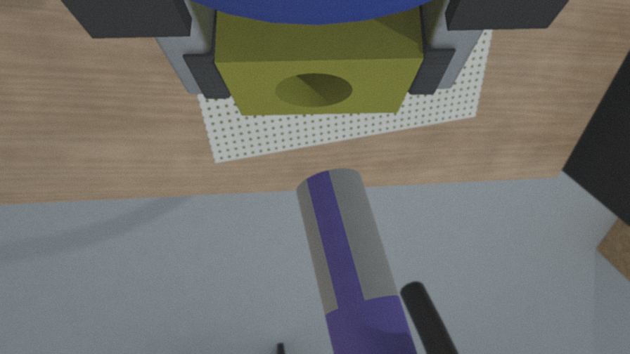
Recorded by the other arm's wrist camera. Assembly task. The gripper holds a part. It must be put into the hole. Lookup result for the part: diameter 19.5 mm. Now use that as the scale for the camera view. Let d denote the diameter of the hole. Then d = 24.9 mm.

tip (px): (328, 185)
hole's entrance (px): (313, 91)
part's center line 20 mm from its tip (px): (346, 250)
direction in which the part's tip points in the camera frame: [-0.23, -0.87, 0.44]
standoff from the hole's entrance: 31.7 mm
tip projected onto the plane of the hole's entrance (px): (326, 85)
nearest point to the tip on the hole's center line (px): (315, 188)

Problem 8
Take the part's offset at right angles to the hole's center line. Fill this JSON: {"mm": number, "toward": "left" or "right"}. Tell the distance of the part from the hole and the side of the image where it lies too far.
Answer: {"mm": 4.1, "toward": "right"}

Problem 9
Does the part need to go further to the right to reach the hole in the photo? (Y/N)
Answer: N

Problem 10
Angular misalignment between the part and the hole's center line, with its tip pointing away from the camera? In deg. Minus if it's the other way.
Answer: 13

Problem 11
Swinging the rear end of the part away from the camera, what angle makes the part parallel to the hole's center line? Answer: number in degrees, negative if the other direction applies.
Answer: 13

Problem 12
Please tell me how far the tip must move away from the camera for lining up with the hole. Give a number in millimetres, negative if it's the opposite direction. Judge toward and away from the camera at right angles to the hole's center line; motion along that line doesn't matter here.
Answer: 4.3

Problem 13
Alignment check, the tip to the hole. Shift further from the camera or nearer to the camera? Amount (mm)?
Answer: further, 4.3 mm
